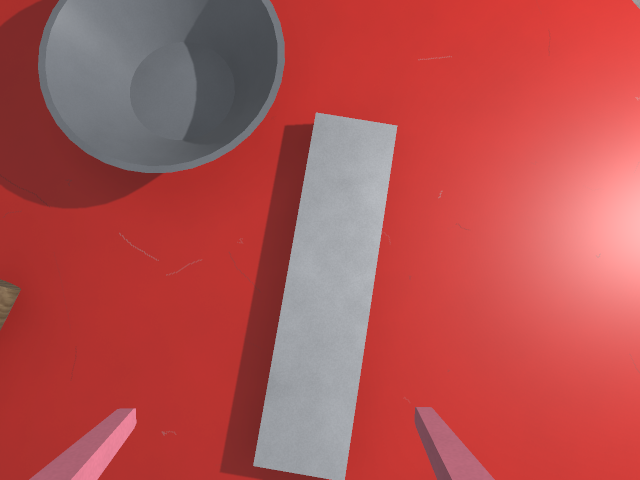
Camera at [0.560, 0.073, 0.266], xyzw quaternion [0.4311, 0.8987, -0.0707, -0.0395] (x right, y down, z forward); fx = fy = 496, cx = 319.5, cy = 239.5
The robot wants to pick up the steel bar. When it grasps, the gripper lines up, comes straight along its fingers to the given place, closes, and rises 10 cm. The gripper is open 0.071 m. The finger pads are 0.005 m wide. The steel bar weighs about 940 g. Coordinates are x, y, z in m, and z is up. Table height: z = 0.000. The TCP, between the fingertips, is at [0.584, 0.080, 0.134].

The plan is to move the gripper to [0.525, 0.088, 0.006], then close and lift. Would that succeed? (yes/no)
no

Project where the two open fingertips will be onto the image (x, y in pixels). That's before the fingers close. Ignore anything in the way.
[310, 287] and [446, 286]

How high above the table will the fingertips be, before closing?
0.006 m
